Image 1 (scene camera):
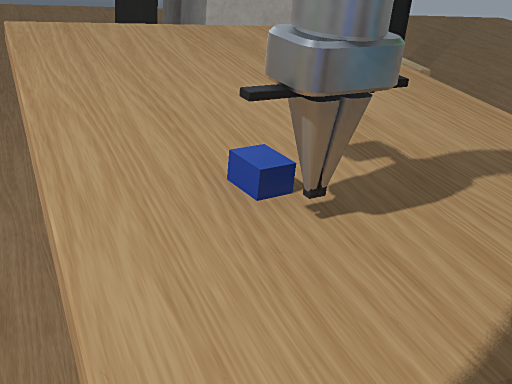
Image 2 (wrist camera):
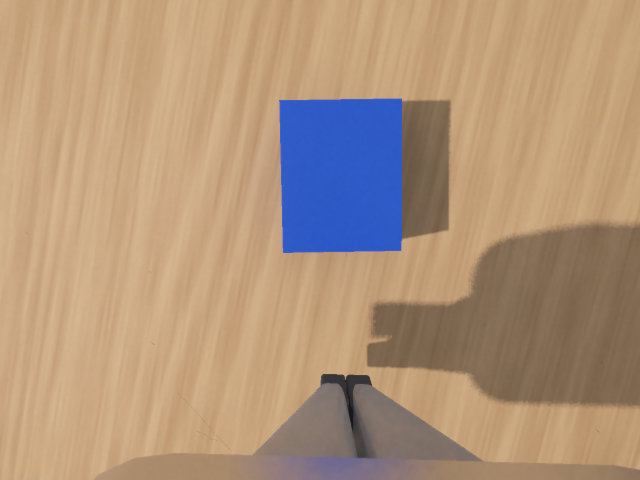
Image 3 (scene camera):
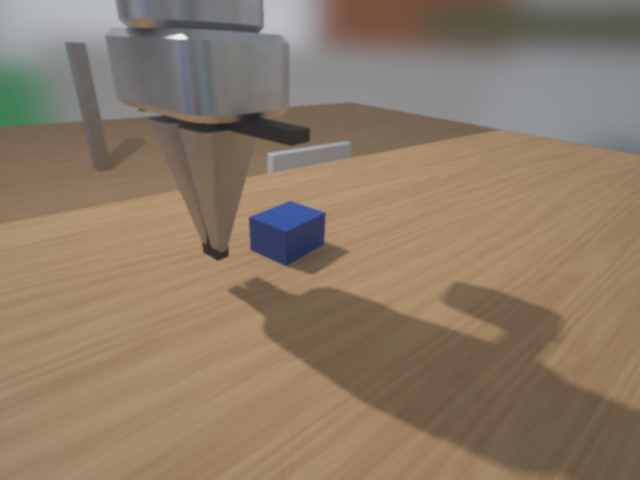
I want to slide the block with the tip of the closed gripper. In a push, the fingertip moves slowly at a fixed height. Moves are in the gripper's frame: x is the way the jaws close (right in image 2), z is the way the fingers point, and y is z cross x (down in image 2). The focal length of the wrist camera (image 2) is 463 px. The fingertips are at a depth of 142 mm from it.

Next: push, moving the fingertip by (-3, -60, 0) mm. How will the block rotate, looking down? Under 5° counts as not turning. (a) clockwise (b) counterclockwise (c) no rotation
c

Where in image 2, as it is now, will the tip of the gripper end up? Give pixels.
(341, 188)
